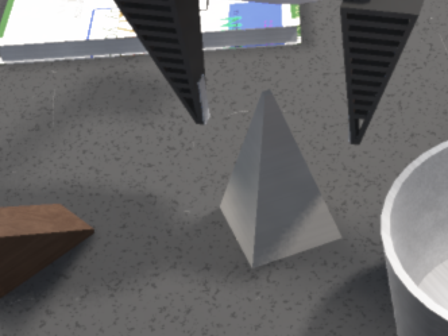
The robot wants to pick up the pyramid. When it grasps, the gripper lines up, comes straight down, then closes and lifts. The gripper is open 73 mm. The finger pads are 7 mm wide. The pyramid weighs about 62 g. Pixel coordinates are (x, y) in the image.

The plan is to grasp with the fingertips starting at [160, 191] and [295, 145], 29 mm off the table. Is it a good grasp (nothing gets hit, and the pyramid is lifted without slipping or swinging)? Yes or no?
No
